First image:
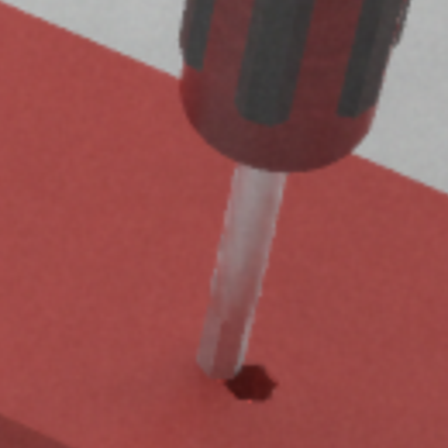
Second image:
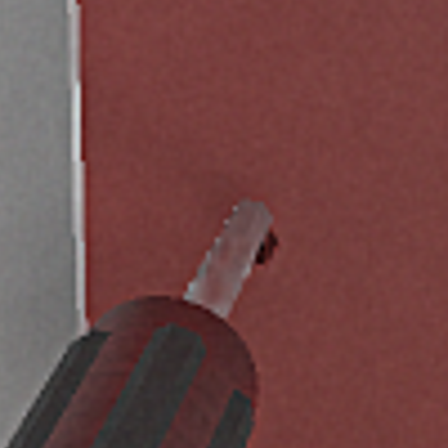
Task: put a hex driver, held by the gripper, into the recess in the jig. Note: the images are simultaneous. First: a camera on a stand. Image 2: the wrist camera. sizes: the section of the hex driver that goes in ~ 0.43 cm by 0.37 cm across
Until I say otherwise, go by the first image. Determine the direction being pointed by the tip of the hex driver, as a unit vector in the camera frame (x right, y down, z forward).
[-0.01, 0.60, 0.80]
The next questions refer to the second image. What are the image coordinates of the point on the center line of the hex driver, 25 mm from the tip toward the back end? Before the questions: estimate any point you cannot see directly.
(201, 314)
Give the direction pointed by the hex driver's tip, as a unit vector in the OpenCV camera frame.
[0.29, -0.48, 0.83]
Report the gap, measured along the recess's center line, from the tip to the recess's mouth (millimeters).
0.5
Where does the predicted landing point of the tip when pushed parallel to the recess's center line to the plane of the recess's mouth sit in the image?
(251, 216)
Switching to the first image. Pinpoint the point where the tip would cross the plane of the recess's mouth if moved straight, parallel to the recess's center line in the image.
(218, 366)
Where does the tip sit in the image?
(219, 362)
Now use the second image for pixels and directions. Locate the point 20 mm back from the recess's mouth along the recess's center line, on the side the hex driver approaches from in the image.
(257, 320)
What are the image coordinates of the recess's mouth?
(251, 245)
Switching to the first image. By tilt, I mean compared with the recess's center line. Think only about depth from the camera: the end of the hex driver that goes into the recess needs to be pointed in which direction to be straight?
Toward the camera
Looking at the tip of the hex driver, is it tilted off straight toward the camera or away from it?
Away
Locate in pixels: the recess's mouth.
(249, 380)
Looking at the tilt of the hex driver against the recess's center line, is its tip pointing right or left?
Right
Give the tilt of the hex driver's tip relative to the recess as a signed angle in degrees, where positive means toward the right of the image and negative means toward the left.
+2°
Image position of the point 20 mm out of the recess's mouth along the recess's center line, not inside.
(294, 222)
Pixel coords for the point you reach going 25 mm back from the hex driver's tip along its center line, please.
(254, 203)
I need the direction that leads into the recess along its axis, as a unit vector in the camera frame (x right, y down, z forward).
[-0.10, 0.74, 0.67]
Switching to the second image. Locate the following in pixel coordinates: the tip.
(252, 217)
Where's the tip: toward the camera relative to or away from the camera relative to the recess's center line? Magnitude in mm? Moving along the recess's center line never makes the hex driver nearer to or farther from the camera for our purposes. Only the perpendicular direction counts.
3.0 mm toward
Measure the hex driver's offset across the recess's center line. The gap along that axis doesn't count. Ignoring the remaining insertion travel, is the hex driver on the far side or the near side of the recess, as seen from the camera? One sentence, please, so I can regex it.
It is on the near side.
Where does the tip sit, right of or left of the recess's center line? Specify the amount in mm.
0.2 mm right
